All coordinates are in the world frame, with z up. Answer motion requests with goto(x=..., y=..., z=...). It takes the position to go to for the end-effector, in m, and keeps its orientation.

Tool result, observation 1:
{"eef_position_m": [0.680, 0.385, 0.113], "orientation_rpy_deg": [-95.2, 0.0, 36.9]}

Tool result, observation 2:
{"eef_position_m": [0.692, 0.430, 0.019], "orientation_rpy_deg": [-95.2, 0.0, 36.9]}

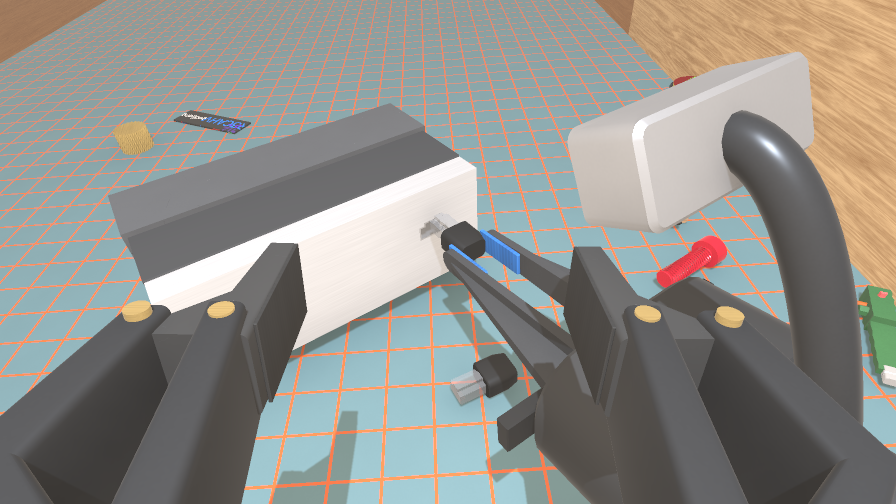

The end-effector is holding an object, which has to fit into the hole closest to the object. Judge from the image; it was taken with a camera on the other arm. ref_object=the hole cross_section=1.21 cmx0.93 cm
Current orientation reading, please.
[-95.2, 0.0, 36.9]
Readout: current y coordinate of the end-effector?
0.430 m
